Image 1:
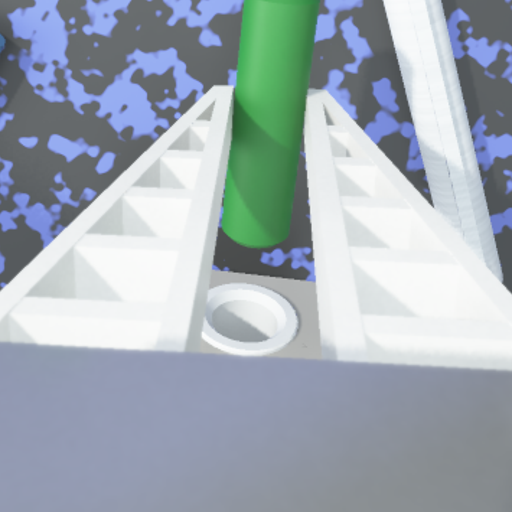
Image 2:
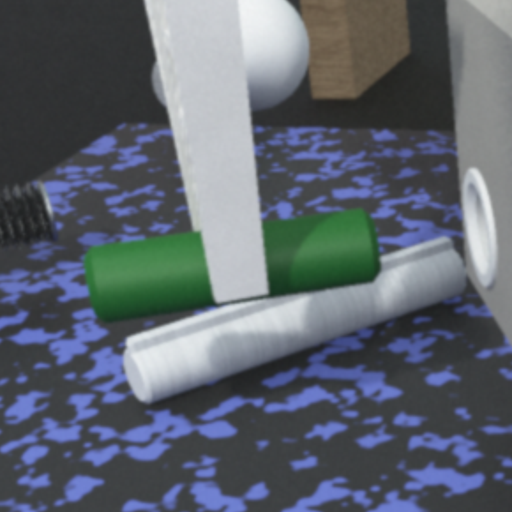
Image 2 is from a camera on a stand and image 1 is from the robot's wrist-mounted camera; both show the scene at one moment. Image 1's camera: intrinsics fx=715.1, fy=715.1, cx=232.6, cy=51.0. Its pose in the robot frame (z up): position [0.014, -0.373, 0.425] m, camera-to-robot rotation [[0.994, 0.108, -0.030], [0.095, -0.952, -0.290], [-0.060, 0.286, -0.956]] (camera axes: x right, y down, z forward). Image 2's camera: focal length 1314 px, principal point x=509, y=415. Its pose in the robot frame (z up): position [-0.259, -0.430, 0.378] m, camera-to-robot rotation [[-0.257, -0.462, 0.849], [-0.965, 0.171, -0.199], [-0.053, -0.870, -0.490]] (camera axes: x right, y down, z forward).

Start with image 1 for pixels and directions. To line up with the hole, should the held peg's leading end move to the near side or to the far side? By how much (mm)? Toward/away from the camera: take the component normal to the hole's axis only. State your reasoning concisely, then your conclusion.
Image 1: tip at x=254, y=233, hole at x=245, y=314
Image 2: tip at x=375, y=244, hole at x=477, y=229
Let g be the gap along the axis, d the offset away from image 1's camera, and s the offset to the right in image 1
s ≈ -0.1 mm
In image 1 it looks 19.0 mm out along the axis: 0.8 g + 0.6 d = 19.0
In image 2 it looks 0.1 mm across the axis (down is positive): 0.92 d - 0.4 s = 0.1
Solving: g = 23.7 mm, d = 0.1 mm
Answer: Near side, 0.1 mm
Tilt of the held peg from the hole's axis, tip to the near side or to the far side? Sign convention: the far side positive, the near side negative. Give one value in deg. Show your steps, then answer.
Tip at x=254, y=233
50 mm back along its center line: x=277, y=41
If it were straight, that would be at x=277, y=41
The difference has a component of 0.0 px to the far side
At about 1.18 px/mm, that's 0.0 / 1.18 = 0.0 mm
Its back end leans asin(0.0 / 50) = 0° that way
Answer: 0
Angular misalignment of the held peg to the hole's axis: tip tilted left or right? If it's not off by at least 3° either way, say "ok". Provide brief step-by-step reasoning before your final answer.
Tip at x=254, y=233
50 mm back along its center line: x=277, y=41
If it were straight, that would be at x=277, y=41
The difference has a component of 0.0 px right
At about 4.39 px/mm, that's 0.0 / 4.39 = 0.0 mm
Its back end leans asin(0.0 / 50) = 0° that way
Answer: ok
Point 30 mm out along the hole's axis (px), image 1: x=257, y=211
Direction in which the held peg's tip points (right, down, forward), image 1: [-0.09, 0.95, 0.29]
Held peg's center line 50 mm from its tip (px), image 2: x=149, y=277
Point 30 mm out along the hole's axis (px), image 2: x=347, y=248
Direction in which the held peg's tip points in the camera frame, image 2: [0.96, -0.17, 0.20]
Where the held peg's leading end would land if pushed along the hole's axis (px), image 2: x=477, y=229
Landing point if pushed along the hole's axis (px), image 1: x=245, y=314
